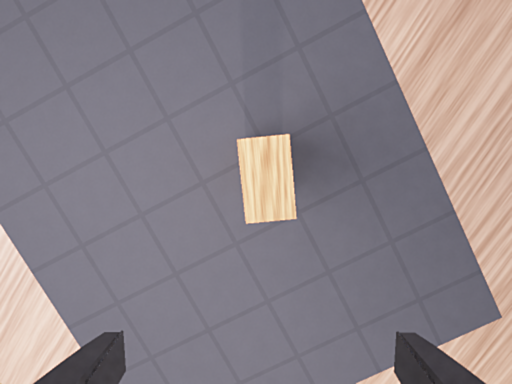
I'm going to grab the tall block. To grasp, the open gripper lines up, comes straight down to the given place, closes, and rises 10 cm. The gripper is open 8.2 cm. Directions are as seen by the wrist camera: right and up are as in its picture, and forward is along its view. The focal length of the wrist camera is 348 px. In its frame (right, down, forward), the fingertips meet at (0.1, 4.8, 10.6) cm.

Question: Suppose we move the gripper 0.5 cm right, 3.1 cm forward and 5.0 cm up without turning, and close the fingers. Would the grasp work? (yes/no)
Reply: no

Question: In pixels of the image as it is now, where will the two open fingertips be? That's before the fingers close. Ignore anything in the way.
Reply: (166, 188) and (374, 188)

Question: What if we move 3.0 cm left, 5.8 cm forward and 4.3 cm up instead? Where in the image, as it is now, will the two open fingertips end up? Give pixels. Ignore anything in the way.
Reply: (108, 203) and (281, 203)

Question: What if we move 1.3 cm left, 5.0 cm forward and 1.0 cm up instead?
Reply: (136, 278) and (319, 278)

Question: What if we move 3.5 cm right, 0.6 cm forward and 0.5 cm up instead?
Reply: (239, 327) and (496, 327)
